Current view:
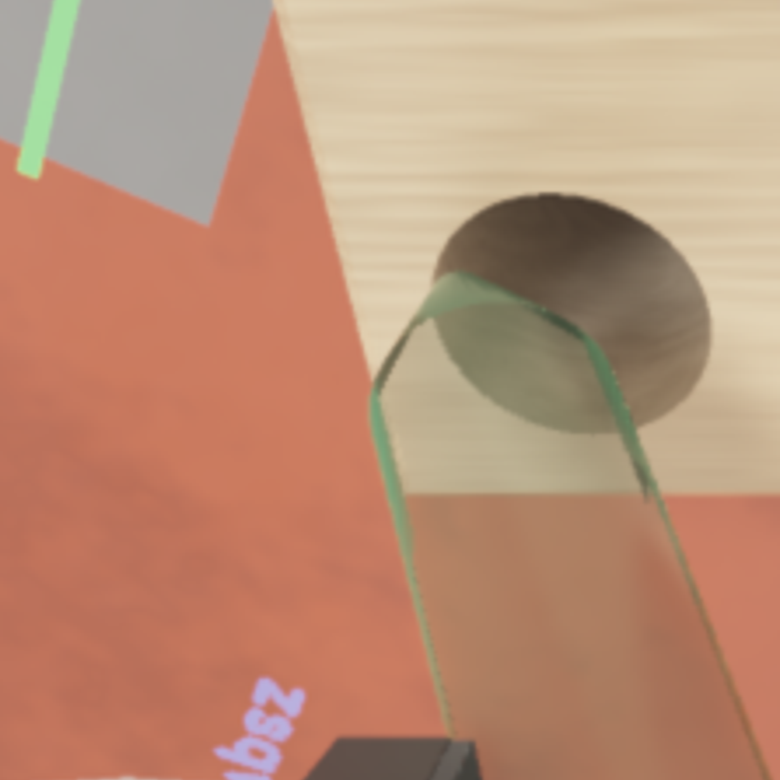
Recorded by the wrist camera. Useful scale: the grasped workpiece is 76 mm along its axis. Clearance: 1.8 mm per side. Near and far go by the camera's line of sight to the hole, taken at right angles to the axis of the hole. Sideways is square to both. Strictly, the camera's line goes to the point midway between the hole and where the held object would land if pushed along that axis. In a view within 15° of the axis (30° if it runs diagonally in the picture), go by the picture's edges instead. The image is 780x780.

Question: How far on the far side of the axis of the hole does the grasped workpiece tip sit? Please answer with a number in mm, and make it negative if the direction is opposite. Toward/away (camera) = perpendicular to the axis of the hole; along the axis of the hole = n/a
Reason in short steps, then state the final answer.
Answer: Tip at [459, 297], hole at [573, 319]
Gap along the axis ≈ 2.8 mm
Pushed straight in, it lands at [467, 275]
Its miss has a component of 6.8 px towards the camera
Scale that way ≈ 12.54 px/mm
Offset = 6.8 / 12.54 = 0.5 mm
Final answer: -0.5
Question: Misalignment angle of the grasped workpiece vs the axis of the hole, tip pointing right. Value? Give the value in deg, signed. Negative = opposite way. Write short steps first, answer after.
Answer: Tip at [459, 297]
30 mm back along its center line: [546, 568]
If it were straight, that would be at [368, 583]
The difference has a component of 167.3 px right
At about 18.49 px/mm, that's 167.3 / 18.49 = 9.0 mm
Its rear end leans asin(9.0 / 30) = 17° that way, so its tip points left
Final answer: -17
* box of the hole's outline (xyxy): [431, 193, 712, 433]
